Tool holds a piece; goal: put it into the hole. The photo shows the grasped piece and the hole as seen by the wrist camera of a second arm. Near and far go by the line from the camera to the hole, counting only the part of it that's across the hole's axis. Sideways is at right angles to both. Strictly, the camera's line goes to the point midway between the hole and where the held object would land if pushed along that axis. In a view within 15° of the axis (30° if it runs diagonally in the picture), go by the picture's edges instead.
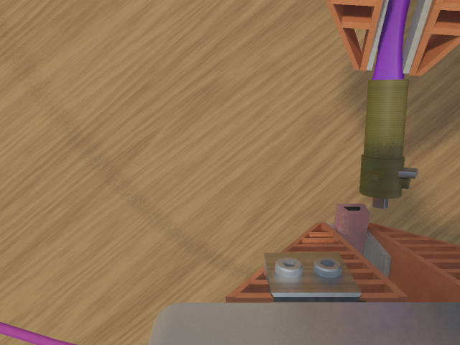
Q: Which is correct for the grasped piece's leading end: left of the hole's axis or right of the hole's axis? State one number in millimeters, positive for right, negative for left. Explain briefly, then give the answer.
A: Tip at (378, 207), hole at (352, 208)
Gap along the axis ≈ 0.7 mm
Pushed straight in, it lands at (378, 209)
Its miss has a component of 25.4 px right
Scale that way ≈ 3.31 px/mm
Offset = 25.4 / 3.31 = 7.7 mm
So: 7.7
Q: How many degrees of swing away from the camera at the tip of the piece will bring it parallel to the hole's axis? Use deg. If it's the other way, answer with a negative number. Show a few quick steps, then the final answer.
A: If it were straight, the piece would be seen about 62° from end-on
It's seen about 73° from end-on
Its rear end leans 73 - 62 = 11° away from the camera, so its tip points towards the camera
So: 11
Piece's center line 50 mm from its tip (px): (390, 43)
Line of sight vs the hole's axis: 61°
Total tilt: 12°
